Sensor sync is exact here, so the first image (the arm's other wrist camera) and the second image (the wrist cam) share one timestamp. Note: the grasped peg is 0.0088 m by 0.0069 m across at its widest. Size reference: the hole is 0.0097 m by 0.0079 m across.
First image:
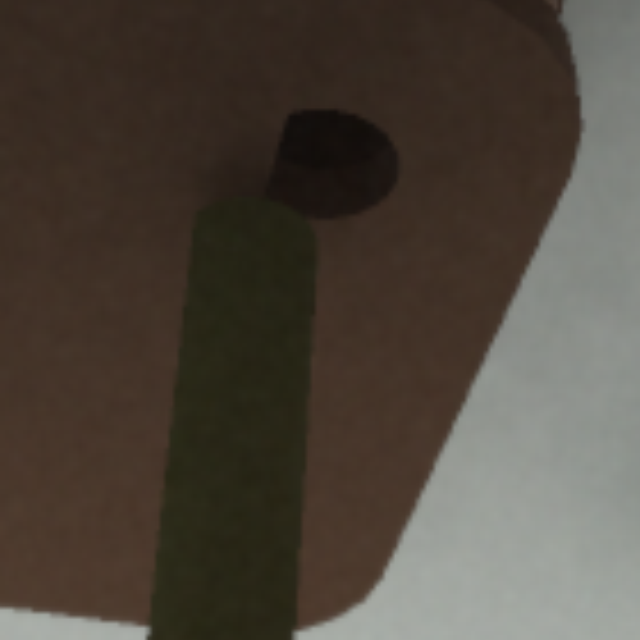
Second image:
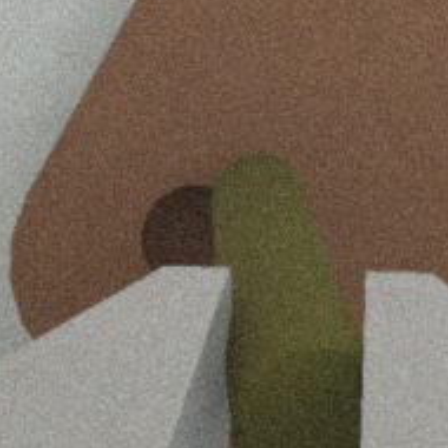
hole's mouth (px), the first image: x=322, y=165
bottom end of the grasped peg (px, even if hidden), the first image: x=249, y=241
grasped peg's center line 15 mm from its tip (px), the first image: x=234, y=416
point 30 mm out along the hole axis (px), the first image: x=308, y=552
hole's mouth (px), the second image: x=195, y=238
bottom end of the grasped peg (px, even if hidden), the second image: x=260, y=201
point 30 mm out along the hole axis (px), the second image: x=194, y=310
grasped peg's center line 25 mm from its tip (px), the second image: x=275, y=261
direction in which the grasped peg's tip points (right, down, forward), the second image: [-0.10, 0.02, 0.99]
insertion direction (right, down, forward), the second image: [-0.10, 0.05, 0.99]
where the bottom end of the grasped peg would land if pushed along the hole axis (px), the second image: x=259, y=198
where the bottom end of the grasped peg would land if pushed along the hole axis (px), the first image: x=251, y=219

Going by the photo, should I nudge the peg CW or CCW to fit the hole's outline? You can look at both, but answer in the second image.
Nudge it 28° CW.

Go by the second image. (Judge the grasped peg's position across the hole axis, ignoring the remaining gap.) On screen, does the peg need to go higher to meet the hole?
No

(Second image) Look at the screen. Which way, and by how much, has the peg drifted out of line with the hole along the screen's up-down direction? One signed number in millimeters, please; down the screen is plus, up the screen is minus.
-4 mm

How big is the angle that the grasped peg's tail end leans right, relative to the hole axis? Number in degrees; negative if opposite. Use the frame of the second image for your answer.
0

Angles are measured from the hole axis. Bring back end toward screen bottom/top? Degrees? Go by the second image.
Toward screen top, 2°

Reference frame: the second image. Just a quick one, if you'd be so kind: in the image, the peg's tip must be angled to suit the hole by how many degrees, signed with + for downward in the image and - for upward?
+2°

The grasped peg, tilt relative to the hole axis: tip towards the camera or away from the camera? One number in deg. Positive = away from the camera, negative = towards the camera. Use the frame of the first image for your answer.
+1

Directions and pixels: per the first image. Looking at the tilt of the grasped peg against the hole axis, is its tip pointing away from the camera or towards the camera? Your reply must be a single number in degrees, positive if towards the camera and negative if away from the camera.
-1
